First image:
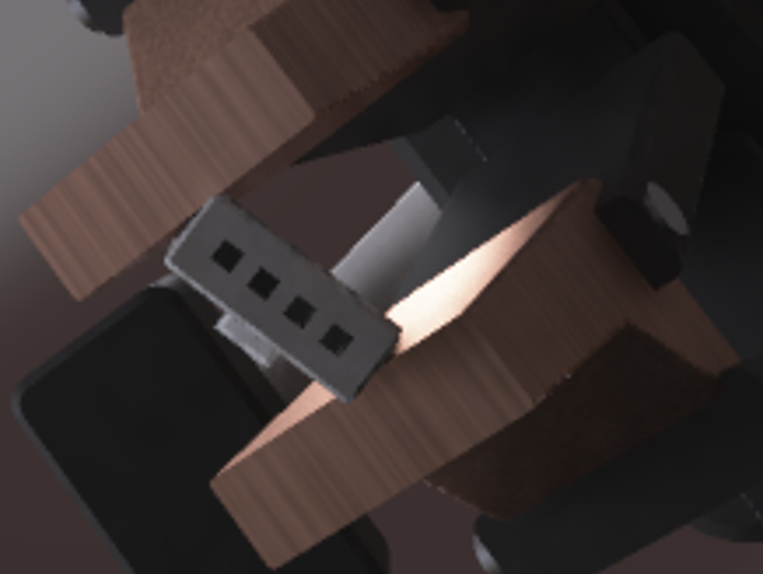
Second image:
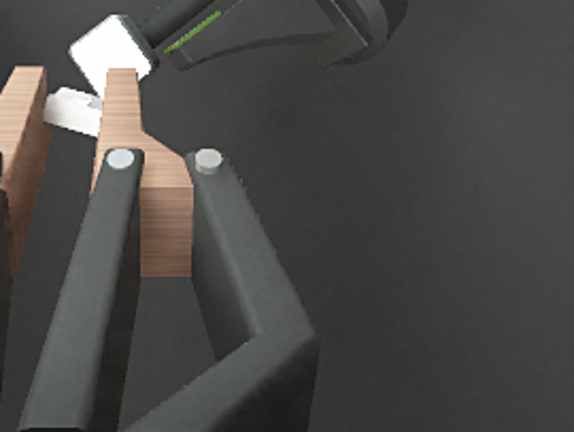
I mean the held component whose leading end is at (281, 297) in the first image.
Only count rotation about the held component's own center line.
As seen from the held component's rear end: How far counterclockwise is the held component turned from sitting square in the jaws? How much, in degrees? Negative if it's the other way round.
-16.1

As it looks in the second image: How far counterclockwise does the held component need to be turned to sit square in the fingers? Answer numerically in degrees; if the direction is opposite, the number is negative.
16.1
